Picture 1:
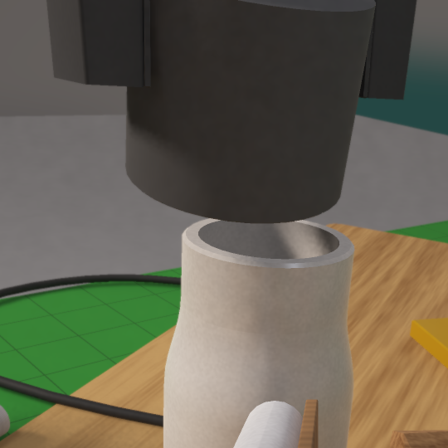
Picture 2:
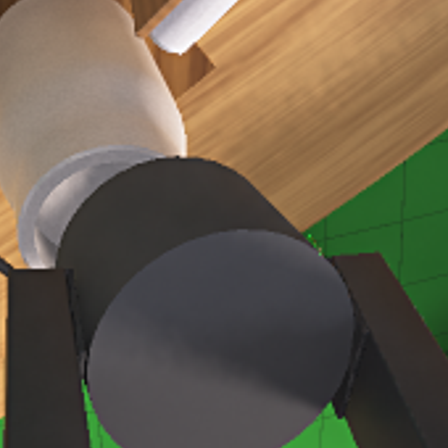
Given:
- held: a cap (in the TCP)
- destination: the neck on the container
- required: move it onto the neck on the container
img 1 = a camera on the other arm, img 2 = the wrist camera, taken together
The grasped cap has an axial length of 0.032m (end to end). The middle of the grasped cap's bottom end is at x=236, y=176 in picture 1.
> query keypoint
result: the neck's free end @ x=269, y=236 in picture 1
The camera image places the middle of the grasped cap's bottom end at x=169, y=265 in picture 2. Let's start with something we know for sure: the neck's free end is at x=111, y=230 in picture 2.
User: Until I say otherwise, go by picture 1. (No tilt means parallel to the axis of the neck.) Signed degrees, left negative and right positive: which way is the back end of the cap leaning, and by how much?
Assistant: +3°

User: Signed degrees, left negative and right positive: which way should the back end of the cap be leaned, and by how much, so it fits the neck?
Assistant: -3°

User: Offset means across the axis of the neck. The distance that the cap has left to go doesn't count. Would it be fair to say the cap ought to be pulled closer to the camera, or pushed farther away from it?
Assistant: pushed

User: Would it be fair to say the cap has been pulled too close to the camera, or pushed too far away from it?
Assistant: pulled

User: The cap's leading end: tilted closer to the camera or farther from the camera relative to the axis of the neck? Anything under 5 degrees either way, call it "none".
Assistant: Farther

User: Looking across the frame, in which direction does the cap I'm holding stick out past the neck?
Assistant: To the left.

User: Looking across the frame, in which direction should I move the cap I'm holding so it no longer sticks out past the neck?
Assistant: To the right.
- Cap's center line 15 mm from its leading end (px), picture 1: x=244, y=91
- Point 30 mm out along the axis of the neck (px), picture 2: x=141, y=338
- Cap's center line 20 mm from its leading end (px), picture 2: x=202, y=319
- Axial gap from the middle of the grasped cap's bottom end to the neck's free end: 11.6 mm
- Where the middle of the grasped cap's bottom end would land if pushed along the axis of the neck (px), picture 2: x=156, y=227
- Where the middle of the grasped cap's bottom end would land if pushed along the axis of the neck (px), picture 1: x=233, y=240
